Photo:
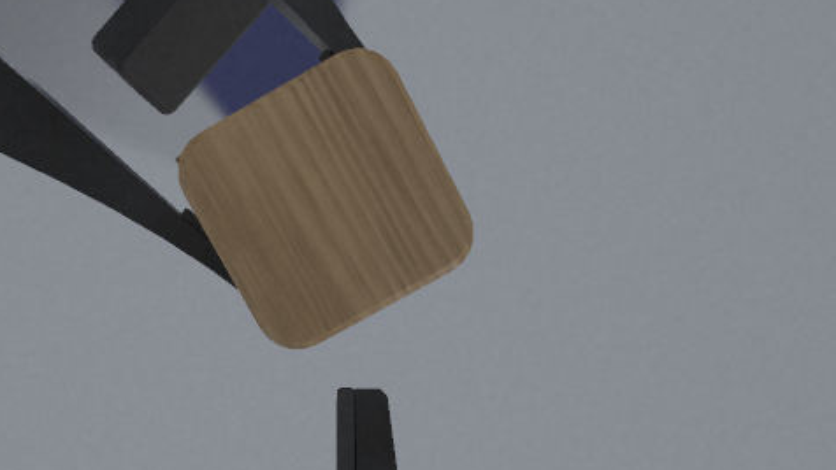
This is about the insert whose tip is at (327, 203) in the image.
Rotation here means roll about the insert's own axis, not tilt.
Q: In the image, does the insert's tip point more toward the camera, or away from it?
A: toward
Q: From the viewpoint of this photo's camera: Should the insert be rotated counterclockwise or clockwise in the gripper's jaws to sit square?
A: counterclockwise
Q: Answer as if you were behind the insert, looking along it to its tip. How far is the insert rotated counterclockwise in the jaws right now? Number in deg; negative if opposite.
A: +19
